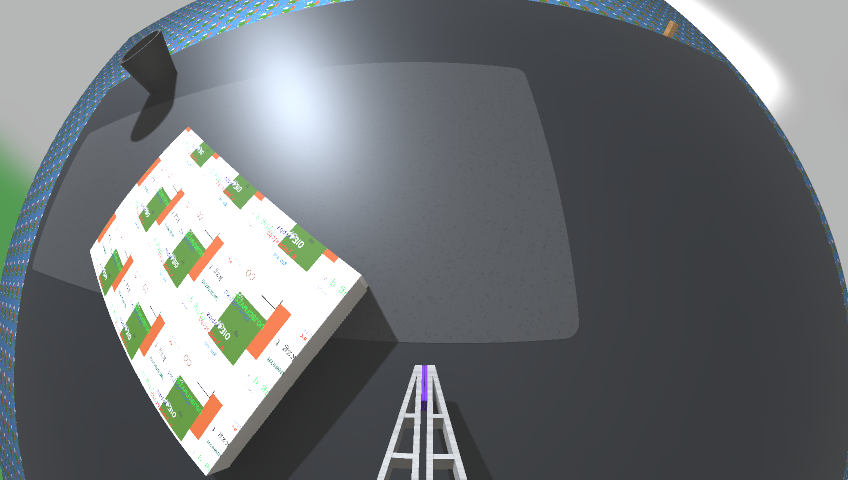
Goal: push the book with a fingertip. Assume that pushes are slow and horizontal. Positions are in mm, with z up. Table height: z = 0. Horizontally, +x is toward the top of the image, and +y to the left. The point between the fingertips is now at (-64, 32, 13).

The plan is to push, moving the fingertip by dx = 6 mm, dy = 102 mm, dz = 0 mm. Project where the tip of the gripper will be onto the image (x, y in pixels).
(231, 341)

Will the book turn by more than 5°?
Yes

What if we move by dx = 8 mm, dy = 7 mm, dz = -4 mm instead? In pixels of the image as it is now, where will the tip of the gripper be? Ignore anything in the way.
(409, 354)
